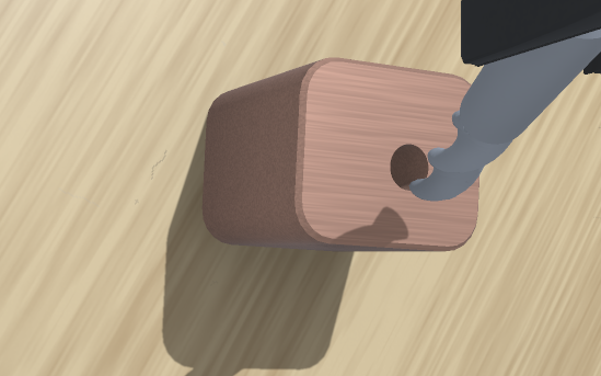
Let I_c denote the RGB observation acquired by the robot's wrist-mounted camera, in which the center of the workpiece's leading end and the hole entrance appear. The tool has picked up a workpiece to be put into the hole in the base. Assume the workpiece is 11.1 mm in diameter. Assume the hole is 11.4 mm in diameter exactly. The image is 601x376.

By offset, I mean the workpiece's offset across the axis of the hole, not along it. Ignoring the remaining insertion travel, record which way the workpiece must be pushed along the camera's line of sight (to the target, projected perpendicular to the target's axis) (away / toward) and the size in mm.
Away, 2.3 mm
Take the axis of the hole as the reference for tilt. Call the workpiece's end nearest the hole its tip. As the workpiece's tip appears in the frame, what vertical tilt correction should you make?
Tip tilted up
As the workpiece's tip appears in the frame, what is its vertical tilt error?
Tip tilted down
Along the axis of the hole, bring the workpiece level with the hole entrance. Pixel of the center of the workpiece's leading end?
[403, 191]
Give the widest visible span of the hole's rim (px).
46 px
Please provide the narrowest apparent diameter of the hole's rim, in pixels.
38 px
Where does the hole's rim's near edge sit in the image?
[390, 169]
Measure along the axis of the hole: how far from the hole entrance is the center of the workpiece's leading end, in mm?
10.5 mm
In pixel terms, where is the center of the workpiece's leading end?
[433, 189]
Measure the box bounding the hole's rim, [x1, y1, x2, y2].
[390, 144, 428, 190]
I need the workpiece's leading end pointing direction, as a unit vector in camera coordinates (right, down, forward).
[0.21, 0.14, 0.97]
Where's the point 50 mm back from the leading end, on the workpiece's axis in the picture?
[478, 132]
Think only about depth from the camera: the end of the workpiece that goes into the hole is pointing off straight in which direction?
Away from the camera
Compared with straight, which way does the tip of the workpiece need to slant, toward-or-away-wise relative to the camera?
Toward the camera
